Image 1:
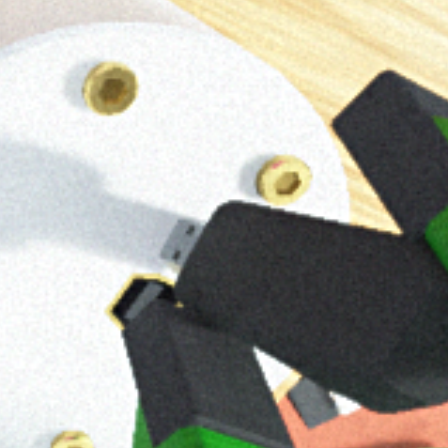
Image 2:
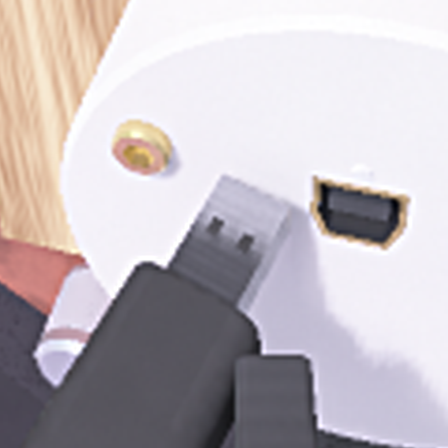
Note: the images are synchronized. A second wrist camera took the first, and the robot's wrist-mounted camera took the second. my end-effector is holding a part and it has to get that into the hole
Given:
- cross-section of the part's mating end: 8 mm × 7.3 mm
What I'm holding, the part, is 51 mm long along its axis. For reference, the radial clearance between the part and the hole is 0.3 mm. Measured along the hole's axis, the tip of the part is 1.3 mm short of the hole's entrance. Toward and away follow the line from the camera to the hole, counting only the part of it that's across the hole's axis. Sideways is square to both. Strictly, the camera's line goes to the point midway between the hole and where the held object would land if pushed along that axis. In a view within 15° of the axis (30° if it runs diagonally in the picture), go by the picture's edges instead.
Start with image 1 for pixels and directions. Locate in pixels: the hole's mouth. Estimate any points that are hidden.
(144, 305)
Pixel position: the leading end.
(191, 248)
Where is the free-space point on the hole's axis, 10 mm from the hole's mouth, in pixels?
(166, 343)
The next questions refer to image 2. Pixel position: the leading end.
(258, 206)
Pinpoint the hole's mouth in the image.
(358, 214)
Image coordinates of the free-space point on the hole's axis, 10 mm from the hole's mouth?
(345, 304)
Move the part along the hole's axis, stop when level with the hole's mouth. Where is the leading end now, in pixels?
(260, 196)
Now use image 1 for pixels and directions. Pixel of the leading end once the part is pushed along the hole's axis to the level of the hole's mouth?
(188, 244)
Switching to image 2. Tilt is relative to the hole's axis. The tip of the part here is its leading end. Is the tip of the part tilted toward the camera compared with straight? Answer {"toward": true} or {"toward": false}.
{"toward": true}
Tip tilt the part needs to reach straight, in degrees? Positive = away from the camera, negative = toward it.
+9°
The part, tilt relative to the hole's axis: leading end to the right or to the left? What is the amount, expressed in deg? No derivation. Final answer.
Right, 16°
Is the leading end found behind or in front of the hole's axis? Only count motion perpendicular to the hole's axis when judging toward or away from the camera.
Behind
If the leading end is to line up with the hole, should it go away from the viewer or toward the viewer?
Toward
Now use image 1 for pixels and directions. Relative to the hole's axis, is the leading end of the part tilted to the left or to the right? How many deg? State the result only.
Left, 11°
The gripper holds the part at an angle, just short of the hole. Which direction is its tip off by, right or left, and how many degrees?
Left, 11 degrees
